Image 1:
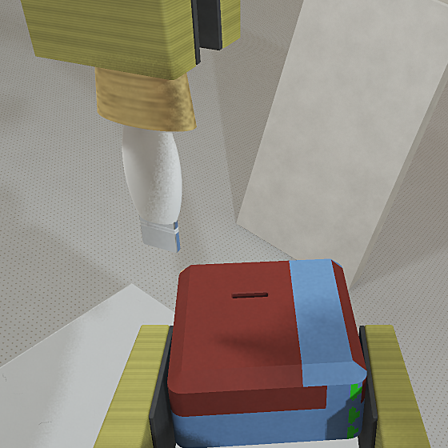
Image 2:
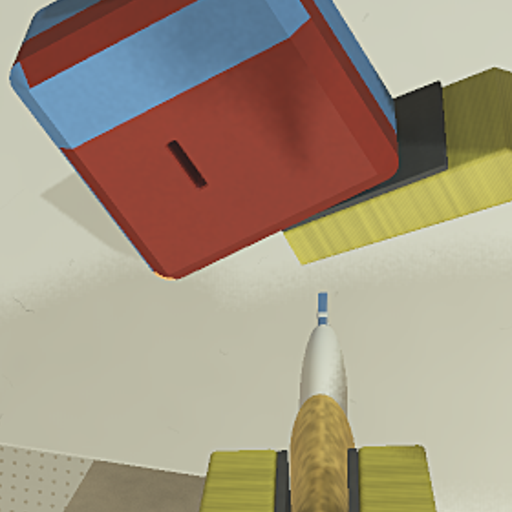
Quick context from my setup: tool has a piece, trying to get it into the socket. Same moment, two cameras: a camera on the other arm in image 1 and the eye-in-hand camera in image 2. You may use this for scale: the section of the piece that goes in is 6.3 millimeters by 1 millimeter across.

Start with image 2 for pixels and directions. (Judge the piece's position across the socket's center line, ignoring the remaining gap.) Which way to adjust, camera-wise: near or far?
Near.
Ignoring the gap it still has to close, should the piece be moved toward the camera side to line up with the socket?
Yes
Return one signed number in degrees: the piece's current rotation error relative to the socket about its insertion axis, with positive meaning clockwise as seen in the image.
27.6
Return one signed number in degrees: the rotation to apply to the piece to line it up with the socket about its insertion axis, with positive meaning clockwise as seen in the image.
-27.6
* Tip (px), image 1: (161, 246)
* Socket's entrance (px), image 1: (250, 294)
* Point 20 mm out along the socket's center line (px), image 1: (246, 202)
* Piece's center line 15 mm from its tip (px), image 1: (151, 161)
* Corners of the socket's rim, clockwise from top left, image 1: (232, 293), (267, 291), (268, 296), (232, 297)
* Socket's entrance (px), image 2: (186, 165)
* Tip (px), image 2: (324, 316)
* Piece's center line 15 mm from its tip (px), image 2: (323, 413)
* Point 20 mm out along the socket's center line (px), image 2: (169, 268)
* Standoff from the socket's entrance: 18.8 mm
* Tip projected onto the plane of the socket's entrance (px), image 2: (324, 216)
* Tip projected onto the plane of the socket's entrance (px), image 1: (172, 336)
